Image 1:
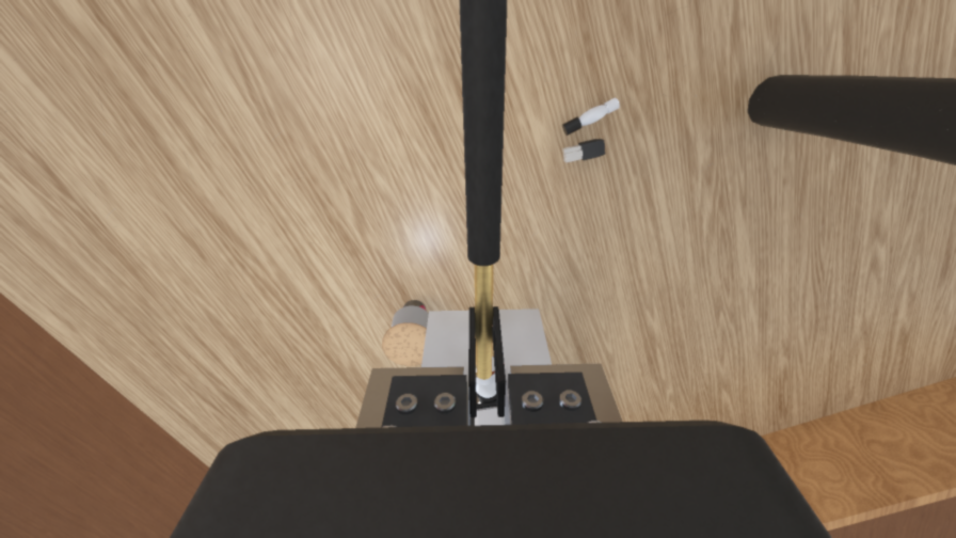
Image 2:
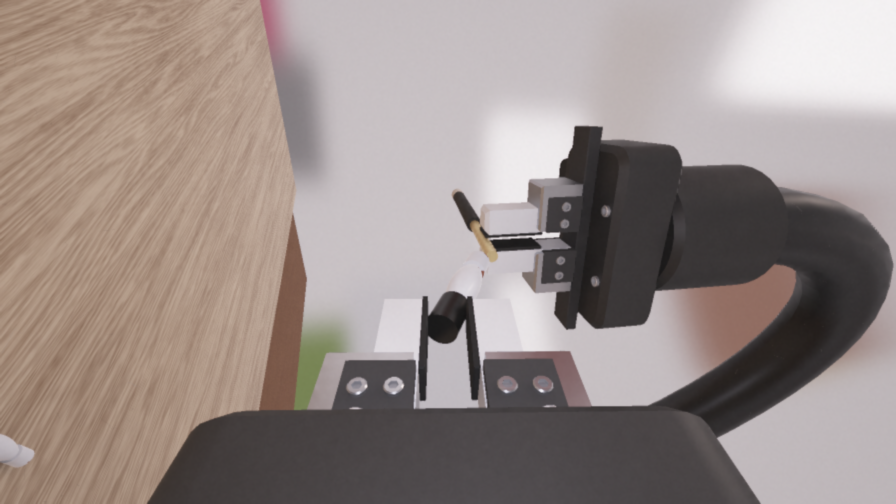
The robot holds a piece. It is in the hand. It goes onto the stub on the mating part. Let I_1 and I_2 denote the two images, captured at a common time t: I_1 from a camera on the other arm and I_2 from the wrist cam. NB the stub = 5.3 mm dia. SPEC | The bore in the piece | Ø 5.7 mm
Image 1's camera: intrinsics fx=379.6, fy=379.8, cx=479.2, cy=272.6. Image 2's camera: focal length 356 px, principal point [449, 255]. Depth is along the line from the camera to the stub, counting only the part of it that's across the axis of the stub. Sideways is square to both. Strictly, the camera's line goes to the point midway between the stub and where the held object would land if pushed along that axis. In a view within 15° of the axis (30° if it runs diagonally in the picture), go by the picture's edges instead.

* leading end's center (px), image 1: [483, 365]
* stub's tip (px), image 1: [484, 373]
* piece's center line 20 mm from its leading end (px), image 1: [486, 380]
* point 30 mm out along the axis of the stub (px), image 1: [484, 423]
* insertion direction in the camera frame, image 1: [-0.01, -0.81, -0.59]
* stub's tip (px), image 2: [492, 256]
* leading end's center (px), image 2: [478, 260]
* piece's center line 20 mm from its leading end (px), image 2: [466, 283]
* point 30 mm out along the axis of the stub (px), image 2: [509, 287]
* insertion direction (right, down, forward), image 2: [-0.09, -0.37, 0.93]
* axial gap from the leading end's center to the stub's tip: 3.7 mm
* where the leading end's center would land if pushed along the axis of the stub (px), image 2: [477, 257]
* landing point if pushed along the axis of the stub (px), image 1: [483, 358]
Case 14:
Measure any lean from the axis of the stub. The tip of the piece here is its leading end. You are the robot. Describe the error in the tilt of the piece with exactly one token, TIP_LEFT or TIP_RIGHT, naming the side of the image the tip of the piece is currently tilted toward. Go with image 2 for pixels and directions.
TIP_RIGHT
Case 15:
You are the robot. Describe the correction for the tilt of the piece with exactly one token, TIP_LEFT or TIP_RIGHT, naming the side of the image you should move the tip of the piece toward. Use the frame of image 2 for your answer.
TIP_LEFT
